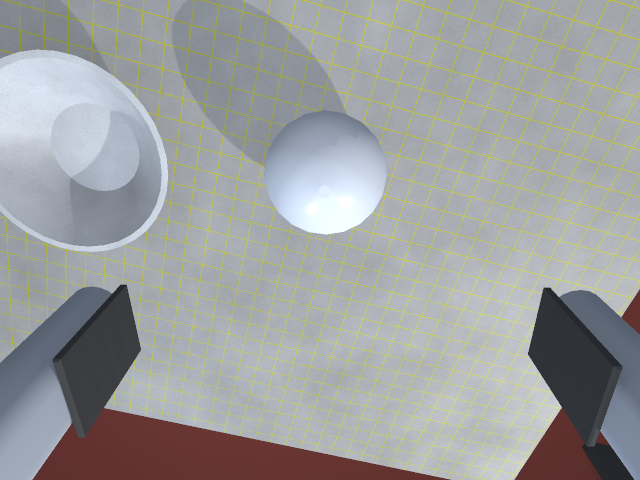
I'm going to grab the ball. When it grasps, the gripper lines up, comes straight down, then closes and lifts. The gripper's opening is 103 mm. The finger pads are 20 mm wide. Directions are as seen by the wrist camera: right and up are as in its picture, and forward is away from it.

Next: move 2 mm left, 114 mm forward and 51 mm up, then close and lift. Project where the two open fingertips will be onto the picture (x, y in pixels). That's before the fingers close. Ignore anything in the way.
[225, 181] and [420, 181]

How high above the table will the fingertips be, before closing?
39 mm

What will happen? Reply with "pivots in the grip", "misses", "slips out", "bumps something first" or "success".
success
